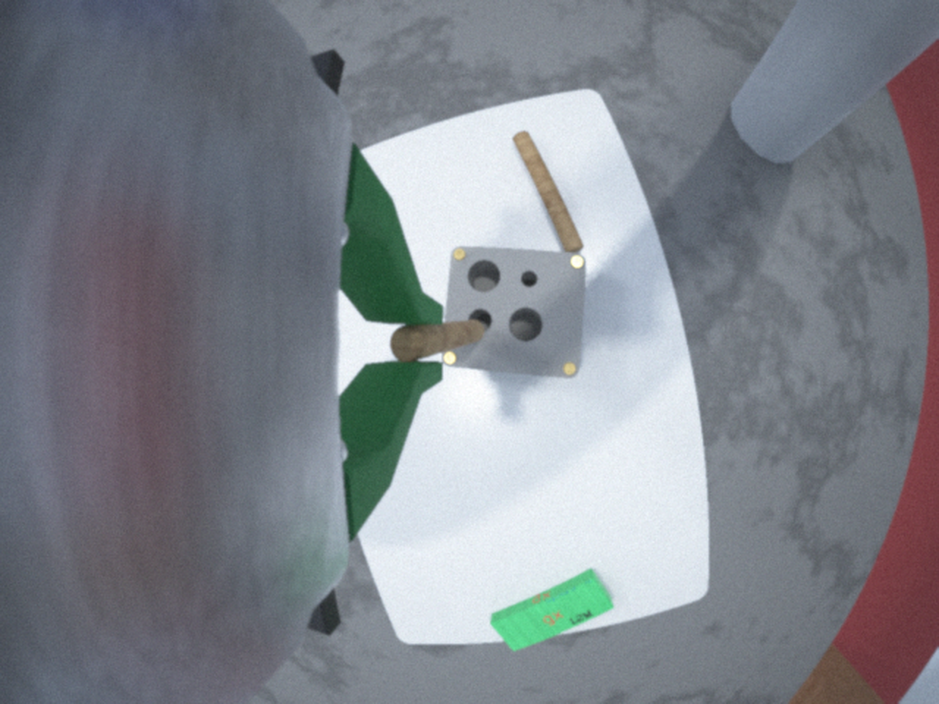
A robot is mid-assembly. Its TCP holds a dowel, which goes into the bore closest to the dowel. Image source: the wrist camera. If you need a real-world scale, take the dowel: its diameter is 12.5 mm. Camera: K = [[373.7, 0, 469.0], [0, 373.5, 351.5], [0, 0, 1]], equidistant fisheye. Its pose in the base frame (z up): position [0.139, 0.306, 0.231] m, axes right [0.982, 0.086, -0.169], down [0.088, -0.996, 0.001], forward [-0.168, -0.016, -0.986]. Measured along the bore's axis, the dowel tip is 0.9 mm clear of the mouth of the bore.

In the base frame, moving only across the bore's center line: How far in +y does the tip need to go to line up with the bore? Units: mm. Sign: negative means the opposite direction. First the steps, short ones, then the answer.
Move right ≈ 3.6 mm, along [1.00, 0.09, 0.00]
Move down in the image ≈ -5.8 mm, along [0.09, -1.00, 0.00]
y: 3.6 × 0.09 + -5.8 × -1.0 = 6.1 mm
=> 6.1
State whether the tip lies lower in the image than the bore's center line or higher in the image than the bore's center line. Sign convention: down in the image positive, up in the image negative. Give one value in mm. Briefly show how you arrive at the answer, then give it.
Tip at (473, 331), bore at (480, 320)
Gap along the axis ≈ 0.9 mm
Pushed straight in, it lands at (473, 331)
Its miss has a component of 10.4 px down in the image
Scale that way ≈ 1.79 px/mm
Offset = 10.4 / 1.79 = 5.8 mm
=> 5.8
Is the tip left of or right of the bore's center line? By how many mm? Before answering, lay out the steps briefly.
Tip at (473, 331), bore at (480, 320)
Gap along the axis ≈ 0.9 mm
Pushed straight in, it lands at (473, 331)
Its miss has a component of 6.3 px left
Scale that way ≈ 1.77 px/mm
Offset = 6.3 / 1.77 = 3.6 mm
=> left, 3.6 mm
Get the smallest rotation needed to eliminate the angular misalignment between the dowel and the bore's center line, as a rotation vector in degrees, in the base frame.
[-6, 5, 0]
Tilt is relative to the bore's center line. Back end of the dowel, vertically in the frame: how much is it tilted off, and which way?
6°, down
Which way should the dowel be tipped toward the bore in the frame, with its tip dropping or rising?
dropping
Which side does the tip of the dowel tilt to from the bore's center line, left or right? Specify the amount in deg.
right, 5°
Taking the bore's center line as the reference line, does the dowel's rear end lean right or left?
left
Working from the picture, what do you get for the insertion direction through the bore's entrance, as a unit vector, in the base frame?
[0.00, 0.00, -1.00]
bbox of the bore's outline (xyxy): [468, 308, 492, 332]
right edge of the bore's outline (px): (492, 320)
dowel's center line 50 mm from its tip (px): (444, 336)
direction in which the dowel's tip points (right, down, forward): [0.26, -0.10, 0.96]
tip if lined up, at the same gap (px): (479, 320)
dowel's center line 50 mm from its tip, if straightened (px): (454, 324)
